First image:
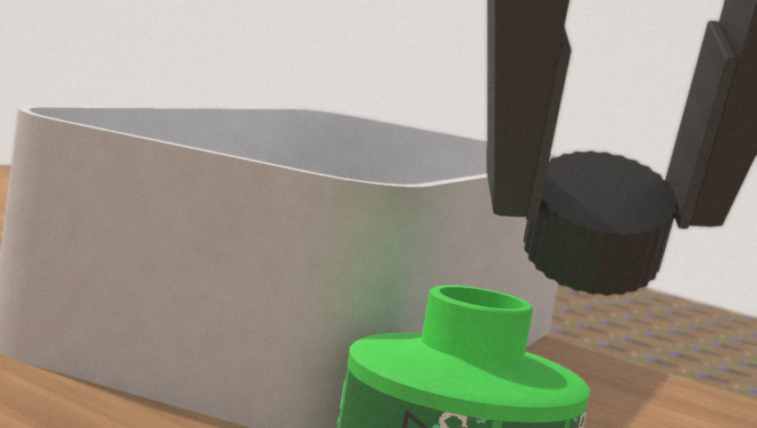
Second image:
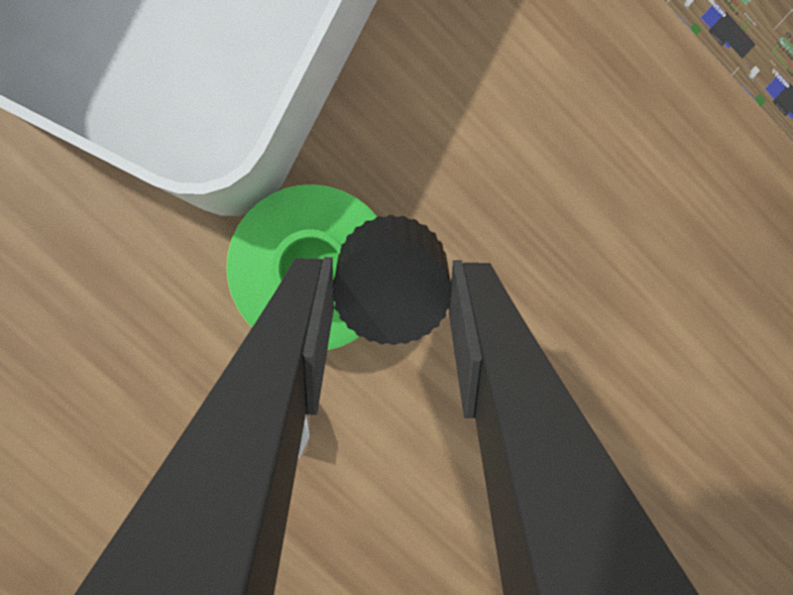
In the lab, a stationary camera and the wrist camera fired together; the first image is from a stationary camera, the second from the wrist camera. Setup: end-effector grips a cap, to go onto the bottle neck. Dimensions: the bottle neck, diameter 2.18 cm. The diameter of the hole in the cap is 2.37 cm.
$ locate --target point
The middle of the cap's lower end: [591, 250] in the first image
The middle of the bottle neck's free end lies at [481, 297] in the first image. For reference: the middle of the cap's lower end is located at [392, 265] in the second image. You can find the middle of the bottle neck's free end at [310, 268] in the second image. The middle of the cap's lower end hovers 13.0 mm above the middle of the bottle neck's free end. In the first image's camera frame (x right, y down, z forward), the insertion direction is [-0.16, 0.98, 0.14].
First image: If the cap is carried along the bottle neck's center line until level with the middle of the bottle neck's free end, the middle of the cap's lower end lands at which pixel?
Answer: [580, 310]
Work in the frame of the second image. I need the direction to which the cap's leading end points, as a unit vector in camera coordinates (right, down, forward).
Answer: [0.00, -0.51, 0.86]
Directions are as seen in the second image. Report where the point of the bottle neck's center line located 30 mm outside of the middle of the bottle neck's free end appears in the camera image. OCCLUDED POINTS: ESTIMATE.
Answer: [307, 268]
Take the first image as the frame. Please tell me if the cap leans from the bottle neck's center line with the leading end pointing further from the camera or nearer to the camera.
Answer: Further
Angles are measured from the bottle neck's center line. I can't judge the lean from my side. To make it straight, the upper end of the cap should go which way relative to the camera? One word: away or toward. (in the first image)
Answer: away
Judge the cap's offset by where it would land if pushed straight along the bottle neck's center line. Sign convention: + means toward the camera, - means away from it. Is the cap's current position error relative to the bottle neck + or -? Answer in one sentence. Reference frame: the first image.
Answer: The error is -.
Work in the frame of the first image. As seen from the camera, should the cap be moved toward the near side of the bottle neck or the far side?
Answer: near
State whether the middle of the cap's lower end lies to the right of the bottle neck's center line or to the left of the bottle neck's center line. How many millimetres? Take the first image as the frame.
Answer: 20.7 mm right
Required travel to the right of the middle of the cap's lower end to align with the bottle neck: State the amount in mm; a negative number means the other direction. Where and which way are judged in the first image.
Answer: -20.7
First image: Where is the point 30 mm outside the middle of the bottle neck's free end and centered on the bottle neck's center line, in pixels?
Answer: [506, 155]
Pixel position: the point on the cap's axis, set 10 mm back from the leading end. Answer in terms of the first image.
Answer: [600, 212]
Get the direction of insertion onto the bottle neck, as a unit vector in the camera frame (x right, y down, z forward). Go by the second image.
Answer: [-0.11, -0.04, 0.99]
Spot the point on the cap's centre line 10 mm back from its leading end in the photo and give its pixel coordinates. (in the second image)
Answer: [392, 284]
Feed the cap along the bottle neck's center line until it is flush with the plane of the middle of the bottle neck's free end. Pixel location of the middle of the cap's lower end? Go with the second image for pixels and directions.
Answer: [387, 266]
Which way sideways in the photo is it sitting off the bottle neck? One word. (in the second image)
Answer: right
